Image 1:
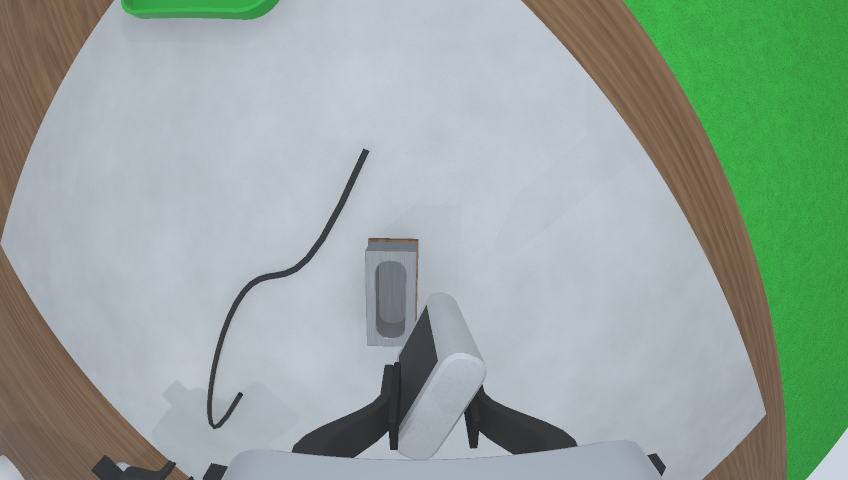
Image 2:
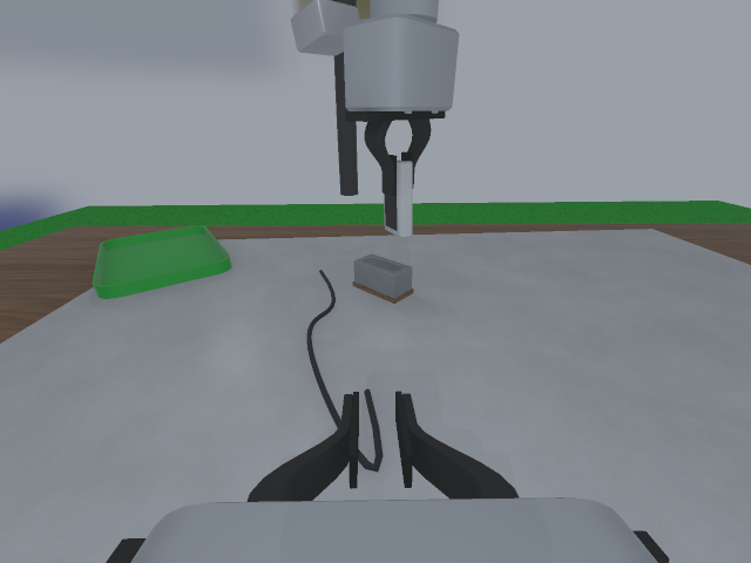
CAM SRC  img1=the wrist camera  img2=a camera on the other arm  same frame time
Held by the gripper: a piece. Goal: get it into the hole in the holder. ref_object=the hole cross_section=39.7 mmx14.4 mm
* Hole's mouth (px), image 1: x=390, y=301
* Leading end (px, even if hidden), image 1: x=426, y=332
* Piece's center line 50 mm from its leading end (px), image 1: x=436, y=394
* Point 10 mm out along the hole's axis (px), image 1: x=389, y=309
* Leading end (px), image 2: x=398, y=232
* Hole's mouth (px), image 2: x=382, y=263
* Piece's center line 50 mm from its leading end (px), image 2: x=397, y=174
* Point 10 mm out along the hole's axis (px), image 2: x=382, y=253
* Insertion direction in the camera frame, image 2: [0.02, 0.90, 0.43]
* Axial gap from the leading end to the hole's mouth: 26 mm
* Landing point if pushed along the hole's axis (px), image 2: x=397, y=259
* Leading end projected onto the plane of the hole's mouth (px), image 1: x=424, y=310
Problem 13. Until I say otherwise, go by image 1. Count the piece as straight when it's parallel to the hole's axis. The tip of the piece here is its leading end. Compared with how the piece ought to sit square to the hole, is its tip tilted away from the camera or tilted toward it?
Away from the camera
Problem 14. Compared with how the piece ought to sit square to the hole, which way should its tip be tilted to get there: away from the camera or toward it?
Toward it
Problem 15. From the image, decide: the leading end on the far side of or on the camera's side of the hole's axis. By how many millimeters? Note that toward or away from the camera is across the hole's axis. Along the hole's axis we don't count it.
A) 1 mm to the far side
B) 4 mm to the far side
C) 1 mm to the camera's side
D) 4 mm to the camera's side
B
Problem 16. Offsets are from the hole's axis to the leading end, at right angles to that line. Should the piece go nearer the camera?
Yes
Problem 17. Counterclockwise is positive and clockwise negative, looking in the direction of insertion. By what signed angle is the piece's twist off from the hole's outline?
-25°
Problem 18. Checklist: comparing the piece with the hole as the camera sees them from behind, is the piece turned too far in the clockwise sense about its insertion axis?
Yes
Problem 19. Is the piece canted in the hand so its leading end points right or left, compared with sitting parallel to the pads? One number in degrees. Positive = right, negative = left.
-2
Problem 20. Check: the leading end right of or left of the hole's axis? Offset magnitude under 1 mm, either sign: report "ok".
Right
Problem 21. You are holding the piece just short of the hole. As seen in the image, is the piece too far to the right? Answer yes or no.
Yes
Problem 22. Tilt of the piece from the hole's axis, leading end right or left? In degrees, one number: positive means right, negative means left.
-1
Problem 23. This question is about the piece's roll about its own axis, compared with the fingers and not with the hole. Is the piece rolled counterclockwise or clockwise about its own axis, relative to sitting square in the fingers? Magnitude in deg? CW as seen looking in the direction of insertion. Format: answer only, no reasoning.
Clockwise, 27°
